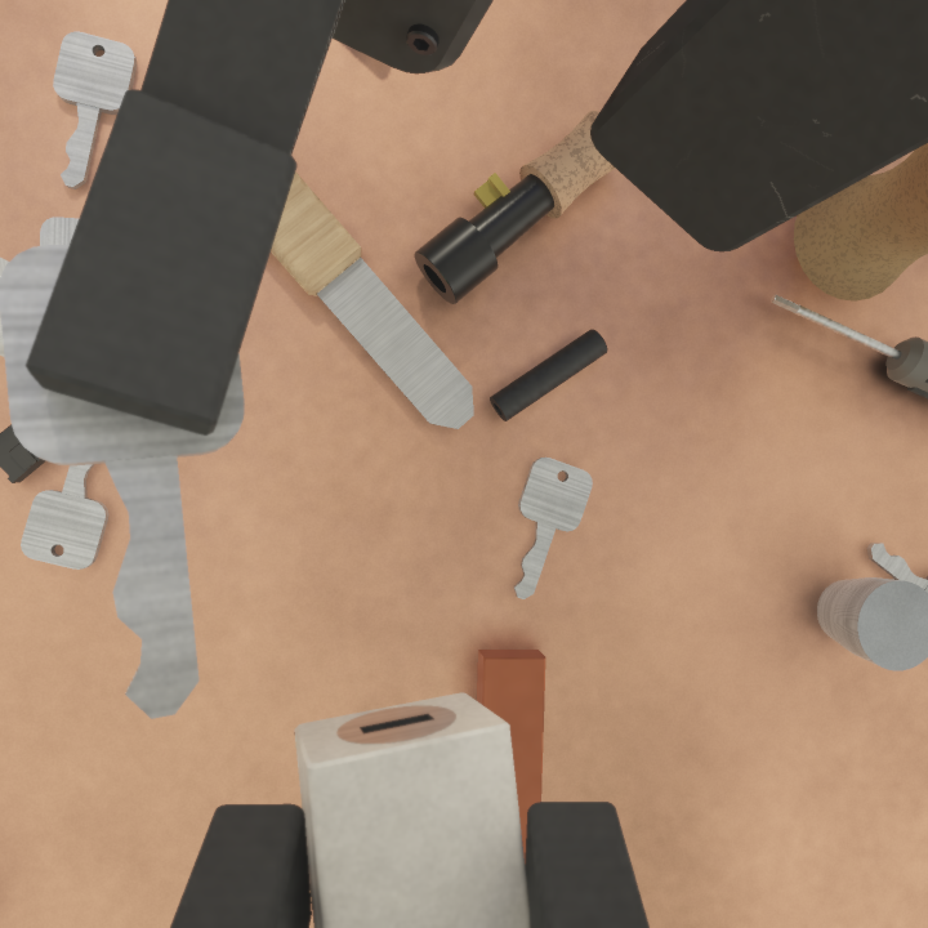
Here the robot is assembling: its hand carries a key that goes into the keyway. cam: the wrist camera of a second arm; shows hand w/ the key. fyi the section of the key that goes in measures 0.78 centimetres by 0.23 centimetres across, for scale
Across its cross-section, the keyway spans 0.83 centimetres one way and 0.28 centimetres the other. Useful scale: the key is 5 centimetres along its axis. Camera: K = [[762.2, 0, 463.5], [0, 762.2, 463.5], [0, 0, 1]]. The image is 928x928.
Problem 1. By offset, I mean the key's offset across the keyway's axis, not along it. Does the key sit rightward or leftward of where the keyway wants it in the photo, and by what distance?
Leftward, 24.8 mm
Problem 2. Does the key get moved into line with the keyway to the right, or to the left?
right
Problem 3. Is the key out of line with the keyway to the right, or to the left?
left
